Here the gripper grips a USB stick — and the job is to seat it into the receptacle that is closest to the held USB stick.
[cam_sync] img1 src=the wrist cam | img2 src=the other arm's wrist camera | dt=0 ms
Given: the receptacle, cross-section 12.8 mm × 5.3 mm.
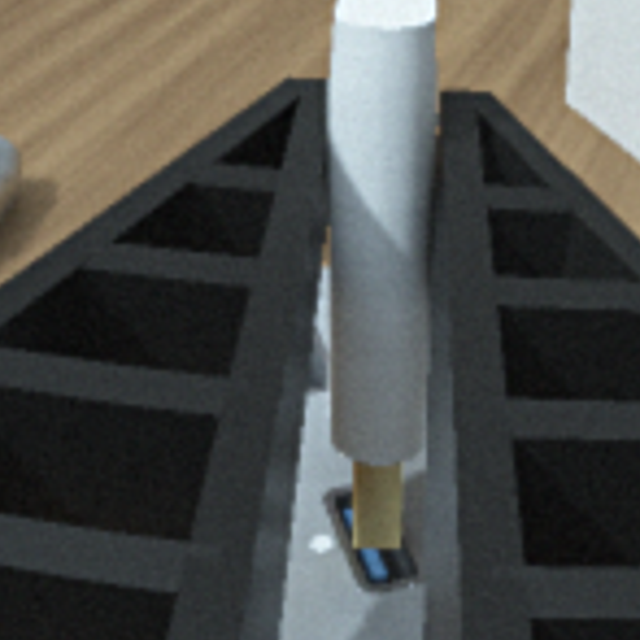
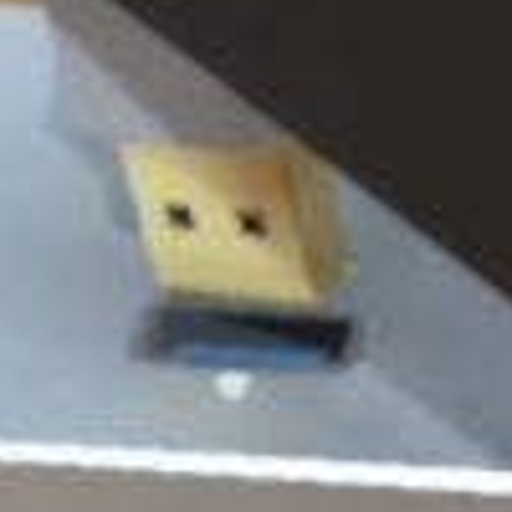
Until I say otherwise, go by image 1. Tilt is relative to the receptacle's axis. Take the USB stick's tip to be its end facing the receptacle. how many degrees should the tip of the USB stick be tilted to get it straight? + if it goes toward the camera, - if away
-10°
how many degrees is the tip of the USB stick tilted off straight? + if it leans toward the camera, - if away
+10°
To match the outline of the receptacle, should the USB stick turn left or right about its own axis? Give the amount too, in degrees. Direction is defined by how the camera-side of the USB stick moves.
20° right
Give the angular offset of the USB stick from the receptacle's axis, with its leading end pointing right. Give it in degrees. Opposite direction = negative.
3
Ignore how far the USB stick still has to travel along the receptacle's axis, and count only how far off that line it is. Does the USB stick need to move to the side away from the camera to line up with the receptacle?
Yes
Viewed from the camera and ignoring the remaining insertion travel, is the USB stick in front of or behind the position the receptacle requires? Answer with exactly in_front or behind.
in_front
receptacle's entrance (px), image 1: x=374, y=535
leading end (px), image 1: x=378, y=512
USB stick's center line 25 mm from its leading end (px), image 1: x=381, y=293
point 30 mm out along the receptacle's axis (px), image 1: x=389, y=313
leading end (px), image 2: x=256, y=278
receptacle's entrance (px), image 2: x=248, y=337
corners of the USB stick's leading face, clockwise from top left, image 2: x=195, y=249, x=355, y=267, x=319, y=307, x=158, y=288
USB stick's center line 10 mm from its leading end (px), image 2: x=217, y=141
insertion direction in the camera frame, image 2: [0.04, 0.78, 0.62]
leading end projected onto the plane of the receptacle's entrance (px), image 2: x=260, y=337
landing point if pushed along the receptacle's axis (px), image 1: x=376, y=540
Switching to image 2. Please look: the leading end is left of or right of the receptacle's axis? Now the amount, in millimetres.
0.7 mm right
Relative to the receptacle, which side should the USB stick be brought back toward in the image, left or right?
Left
